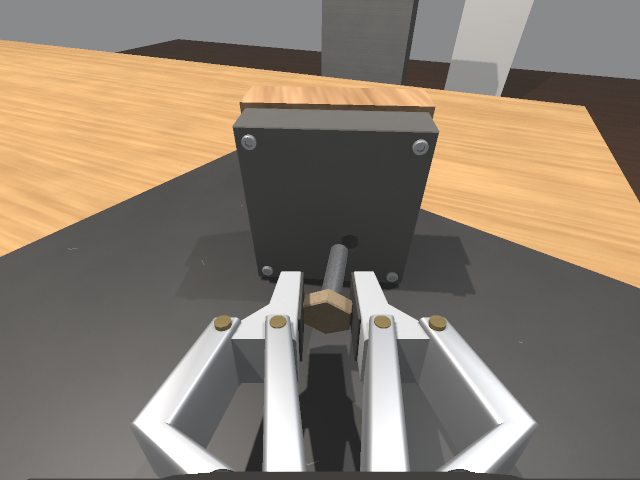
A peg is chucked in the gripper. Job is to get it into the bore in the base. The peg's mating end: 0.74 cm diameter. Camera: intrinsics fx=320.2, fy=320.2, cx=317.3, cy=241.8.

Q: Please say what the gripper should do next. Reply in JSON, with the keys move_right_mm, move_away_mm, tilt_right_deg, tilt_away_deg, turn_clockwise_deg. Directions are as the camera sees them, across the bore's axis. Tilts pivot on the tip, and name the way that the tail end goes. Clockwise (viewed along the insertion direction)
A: {"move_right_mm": 4.4, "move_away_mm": 3.6, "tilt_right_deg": 6, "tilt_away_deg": 0, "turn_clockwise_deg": 0}
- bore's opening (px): (349, 243)
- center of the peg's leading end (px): (339, 250)
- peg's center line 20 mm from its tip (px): (332, 285)
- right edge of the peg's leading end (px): (348, 251)
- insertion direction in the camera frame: [0.07, -0.65, 0.76]
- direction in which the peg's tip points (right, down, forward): [0.18, -0.64, 0.75]
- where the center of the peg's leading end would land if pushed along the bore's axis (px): (339, 237)
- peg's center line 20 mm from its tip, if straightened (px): (338, 286)
